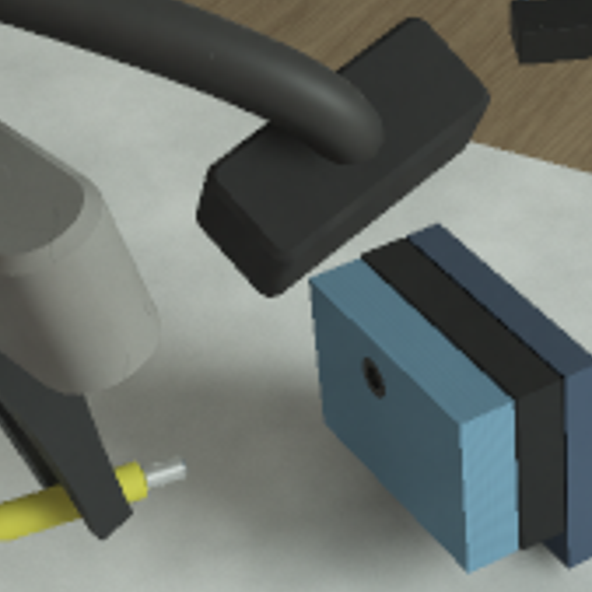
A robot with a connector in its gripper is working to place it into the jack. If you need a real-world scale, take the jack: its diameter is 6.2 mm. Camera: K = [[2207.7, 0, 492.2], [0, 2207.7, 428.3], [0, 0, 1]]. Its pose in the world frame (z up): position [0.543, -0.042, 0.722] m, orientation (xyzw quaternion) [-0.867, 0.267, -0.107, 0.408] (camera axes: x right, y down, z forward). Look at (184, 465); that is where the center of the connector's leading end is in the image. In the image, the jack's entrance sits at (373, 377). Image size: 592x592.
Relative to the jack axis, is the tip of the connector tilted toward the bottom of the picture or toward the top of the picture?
Down

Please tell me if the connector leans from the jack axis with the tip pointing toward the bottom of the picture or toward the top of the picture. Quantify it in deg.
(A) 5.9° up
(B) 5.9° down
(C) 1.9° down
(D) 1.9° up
B

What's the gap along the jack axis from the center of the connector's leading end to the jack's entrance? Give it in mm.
54.0 mm

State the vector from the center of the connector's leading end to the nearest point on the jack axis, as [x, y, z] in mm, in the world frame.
[0.0, 0.4, 1.7]

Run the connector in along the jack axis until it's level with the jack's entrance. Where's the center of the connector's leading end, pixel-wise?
(374, 383)

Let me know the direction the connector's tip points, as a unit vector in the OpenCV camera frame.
[0.90, -0.29, 0.31]

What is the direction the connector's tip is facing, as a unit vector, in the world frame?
[0.99, -0.14, -0.01]

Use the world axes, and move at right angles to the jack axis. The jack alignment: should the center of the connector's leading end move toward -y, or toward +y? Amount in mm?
0.4 mm +y

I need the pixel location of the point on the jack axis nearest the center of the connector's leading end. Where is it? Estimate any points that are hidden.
(182, 459)

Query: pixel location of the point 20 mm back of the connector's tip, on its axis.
(105, 490)

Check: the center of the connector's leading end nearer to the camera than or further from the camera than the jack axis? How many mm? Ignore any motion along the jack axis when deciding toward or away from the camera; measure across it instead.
Can't tell exactly from this view: somewhere between 7.0 mm nearer and 4.0 mm further. A closer look or another angle would help.

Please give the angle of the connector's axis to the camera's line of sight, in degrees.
79.8

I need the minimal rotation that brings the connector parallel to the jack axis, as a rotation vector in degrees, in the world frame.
[0, 0, 8]
